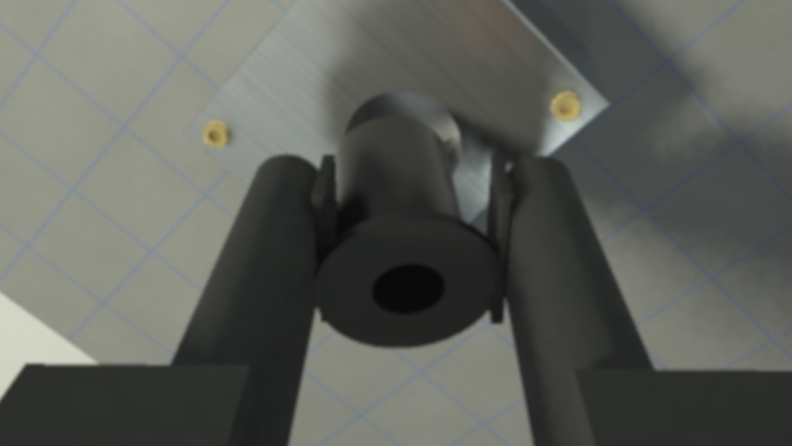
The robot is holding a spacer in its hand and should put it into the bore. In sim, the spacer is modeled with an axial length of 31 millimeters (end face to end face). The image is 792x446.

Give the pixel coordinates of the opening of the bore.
(402, 147)

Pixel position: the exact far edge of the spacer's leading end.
(375, 205)

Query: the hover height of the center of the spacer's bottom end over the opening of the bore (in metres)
0.0076 m

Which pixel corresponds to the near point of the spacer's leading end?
(407, 117)

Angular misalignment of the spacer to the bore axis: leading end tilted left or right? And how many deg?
left, 16°

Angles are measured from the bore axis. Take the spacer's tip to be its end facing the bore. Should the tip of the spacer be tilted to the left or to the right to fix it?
The tip should be tilted to the right.

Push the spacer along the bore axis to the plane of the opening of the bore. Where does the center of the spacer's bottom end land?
(396, 147)

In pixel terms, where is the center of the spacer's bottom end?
(390, 163)

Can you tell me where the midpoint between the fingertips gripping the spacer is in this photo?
(412, 216)

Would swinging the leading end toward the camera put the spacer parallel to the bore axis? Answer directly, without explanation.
no
